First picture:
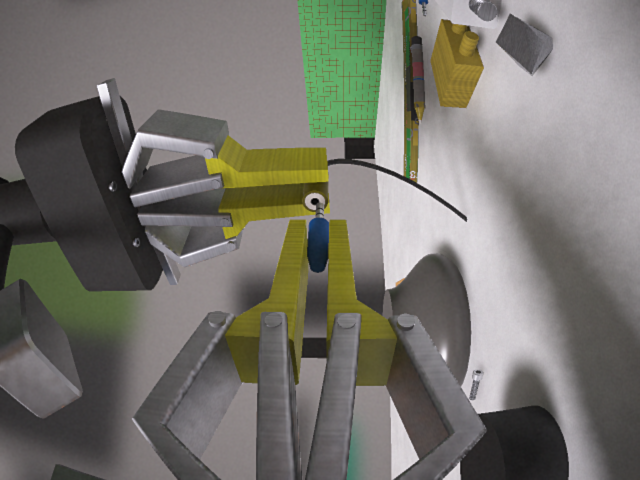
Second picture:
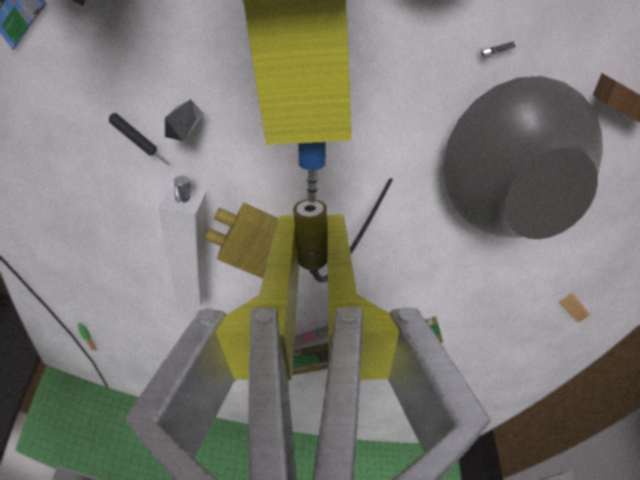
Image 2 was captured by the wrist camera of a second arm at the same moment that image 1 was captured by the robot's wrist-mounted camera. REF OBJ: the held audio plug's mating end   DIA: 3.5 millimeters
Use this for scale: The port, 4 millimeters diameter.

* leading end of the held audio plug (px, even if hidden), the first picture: [320, 205]
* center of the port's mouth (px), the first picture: [315, 201]
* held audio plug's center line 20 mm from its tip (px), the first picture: [318, 235]
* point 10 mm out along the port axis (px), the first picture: [313, 214]
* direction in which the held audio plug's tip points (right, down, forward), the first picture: [0.01, -0.67, 0.74]
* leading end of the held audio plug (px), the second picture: [312, 200]
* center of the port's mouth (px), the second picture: [310, 208]
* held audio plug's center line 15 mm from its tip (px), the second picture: [312, 161]
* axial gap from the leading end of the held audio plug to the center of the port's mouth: 1.7 mm
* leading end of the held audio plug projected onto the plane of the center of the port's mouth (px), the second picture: [312, 204]
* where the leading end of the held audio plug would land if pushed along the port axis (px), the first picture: [320, 202]
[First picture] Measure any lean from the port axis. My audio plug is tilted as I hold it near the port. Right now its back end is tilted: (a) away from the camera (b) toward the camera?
a
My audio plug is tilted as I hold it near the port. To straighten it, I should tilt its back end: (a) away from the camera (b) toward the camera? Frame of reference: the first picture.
b
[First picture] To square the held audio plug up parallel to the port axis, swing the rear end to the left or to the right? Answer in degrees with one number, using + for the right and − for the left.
-0.7
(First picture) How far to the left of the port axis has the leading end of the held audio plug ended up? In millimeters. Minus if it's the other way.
-2.3
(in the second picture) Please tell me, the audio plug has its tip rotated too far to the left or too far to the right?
Too far to the left.
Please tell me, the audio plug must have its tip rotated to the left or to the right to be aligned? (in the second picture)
To the right.
